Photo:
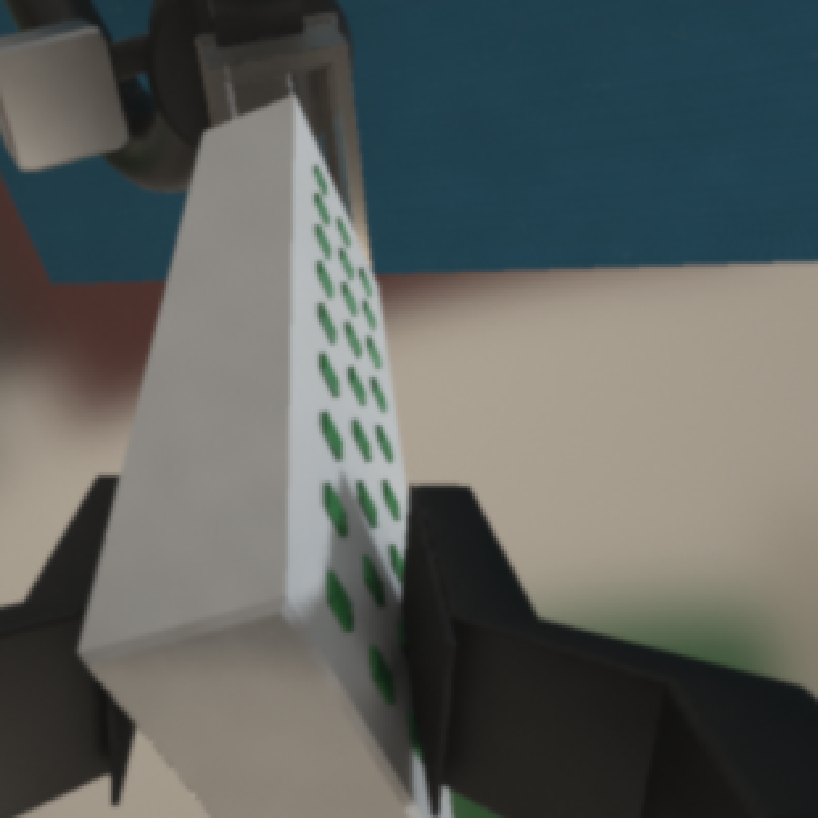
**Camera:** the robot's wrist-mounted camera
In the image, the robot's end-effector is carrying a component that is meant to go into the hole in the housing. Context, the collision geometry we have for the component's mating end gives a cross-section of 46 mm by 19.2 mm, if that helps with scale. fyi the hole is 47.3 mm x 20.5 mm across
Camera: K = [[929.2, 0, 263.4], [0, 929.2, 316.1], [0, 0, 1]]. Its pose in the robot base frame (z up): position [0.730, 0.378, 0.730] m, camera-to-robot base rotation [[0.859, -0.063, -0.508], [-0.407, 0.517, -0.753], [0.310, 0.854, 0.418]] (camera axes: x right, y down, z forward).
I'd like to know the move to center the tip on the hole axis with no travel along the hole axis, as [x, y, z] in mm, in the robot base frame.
[1.7, -1.1, 2.1]

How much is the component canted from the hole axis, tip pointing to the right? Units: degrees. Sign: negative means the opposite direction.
+7.5

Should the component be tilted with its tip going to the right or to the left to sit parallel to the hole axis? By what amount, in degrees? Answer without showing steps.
Left, 7.5°

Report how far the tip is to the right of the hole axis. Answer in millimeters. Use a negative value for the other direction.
-2.0

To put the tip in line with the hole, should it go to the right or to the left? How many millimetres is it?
Right, 2.0 mm

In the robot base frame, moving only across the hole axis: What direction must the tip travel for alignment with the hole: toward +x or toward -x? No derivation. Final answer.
+x

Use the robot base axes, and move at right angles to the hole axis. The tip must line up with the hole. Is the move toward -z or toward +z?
+z

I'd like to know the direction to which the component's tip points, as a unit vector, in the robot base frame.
[-0.37, -0.93, -0.09]

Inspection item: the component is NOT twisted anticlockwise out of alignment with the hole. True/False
False

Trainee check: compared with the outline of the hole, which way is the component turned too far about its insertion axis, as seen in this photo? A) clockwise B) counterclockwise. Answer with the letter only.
B

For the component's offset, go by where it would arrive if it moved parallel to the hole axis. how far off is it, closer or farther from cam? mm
closer, 2.1 mm

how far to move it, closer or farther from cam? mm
farther, 2.1 mm

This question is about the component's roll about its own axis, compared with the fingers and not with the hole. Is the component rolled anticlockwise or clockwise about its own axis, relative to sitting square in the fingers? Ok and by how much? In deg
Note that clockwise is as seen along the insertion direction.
Anticlockwise, 24.2°

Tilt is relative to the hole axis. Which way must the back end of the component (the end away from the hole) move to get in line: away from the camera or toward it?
Toward it
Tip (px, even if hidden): (294,211)
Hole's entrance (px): (295,182)
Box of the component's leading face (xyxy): [209, 98, 373, 310]
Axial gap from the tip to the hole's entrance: 21.1 mm
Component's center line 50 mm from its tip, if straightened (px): (330,330)
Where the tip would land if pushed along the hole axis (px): (284,176)
